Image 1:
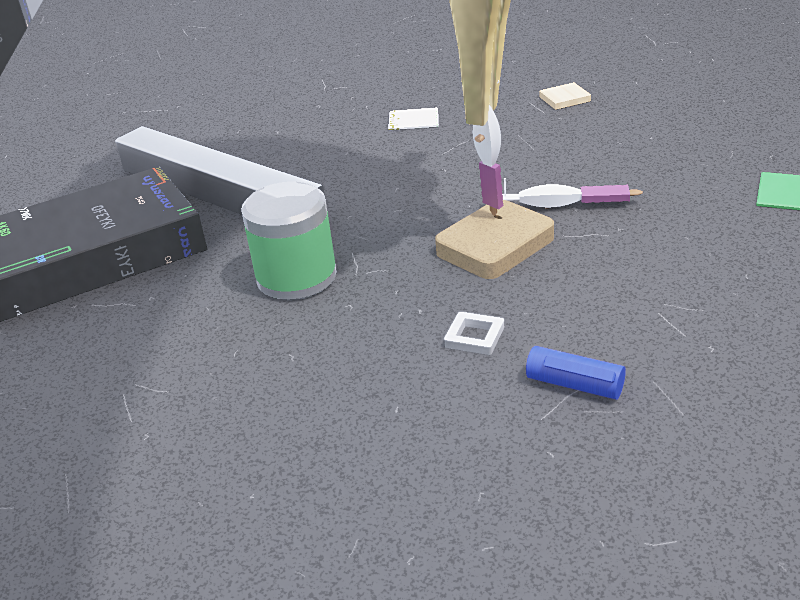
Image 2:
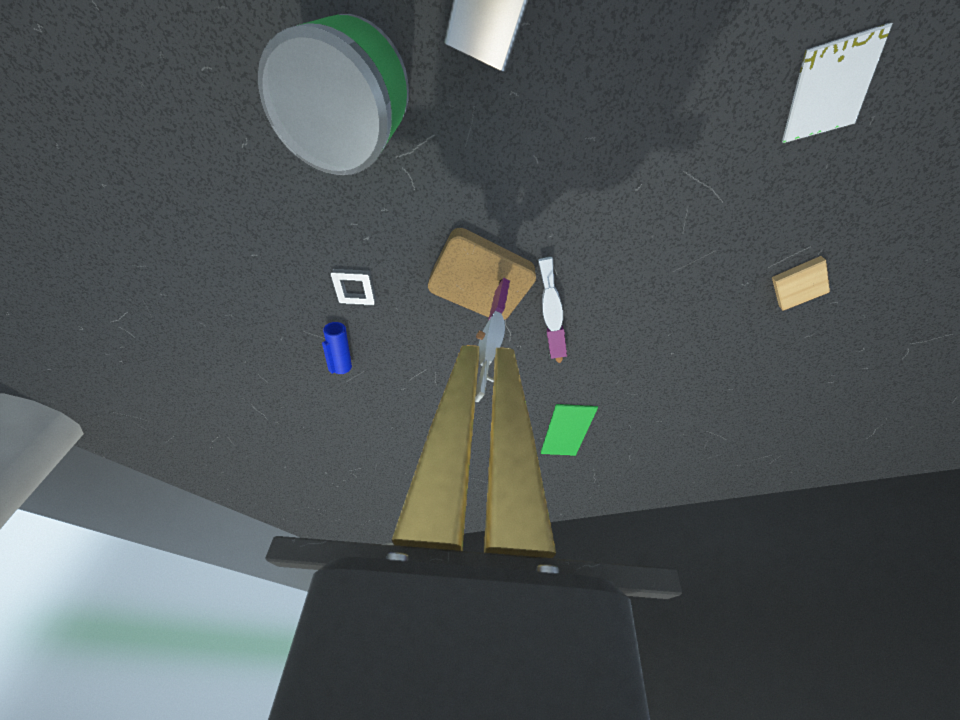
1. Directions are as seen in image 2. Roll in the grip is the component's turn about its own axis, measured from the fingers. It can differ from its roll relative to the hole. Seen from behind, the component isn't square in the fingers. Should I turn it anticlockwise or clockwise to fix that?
anticlockwise

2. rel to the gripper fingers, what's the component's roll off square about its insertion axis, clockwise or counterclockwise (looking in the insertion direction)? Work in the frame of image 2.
clockwise

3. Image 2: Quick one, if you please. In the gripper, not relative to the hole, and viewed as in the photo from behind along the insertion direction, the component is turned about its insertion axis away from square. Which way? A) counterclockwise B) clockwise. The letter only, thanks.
B

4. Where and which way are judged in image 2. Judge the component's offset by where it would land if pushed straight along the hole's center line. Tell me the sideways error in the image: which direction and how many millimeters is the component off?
Right, 1.3 mm

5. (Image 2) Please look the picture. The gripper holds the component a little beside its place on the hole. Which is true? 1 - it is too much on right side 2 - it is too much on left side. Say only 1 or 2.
1

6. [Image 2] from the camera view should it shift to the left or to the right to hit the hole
to the left

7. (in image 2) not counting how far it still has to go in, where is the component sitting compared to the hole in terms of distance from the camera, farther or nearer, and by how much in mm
nearer, 2.2 mm

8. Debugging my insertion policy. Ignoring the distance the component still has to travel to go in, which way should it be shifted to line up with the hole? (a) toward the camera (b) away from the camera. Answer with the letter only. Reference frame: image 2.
b

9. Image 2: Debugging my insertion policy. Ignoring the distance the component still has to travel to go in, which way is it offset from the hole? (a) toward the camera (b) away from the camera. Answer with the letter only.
a

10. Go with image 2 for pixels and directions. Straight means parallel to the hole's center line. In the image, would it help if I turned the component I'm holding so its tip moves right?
No

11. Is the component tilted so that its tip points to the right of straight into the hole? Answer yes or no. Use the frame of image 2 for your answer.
yes
